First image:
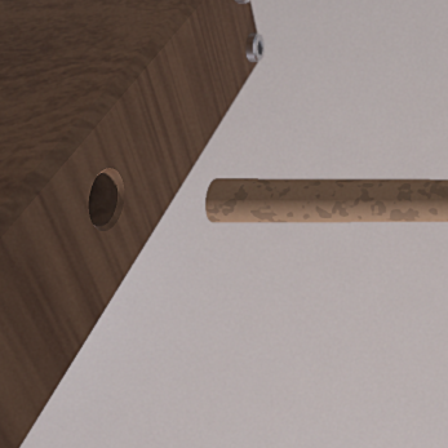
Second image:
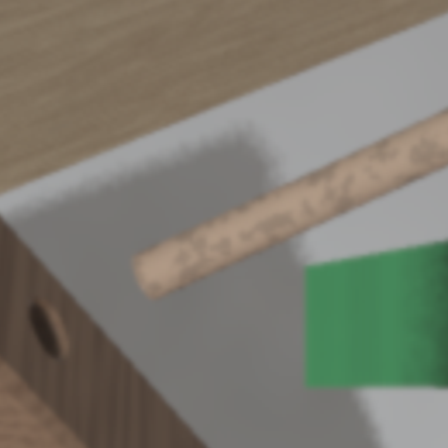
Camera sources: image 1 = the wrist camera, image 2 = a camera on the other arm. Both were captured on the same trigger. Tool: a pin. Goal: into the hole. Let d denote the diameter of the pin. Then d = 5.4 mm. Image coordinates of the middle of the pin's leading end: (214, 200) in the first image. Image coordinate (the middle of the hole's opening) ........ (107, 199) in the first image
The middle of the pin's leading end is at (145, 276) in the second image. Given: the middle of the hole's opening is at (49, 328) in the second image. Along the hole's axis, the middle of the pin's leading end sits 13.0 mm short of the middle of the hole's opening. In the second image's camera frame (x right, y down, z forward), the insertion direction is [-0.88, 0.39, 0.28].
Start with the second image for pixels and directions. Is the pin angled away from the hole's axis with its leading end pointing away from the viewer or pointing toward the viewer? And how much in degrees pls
0°

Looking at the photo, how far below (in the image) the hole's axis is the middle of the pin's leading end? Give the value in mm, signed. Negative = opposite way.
-1

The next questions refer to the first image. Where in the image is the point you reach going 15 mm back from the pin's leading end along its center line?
(339, 200)

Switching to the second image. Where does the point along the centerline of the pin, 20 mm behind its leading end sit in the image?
(306, 202)

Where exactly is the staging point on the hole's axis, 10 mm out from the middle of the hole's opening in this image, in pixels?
(125, 293)

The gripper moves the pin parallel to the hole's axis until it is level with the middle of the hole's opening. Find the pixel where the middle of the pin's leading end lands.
(46, 322)

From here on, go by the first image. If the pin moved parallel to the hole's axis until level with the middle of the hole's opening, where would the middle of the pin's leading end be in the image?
(103, 200)
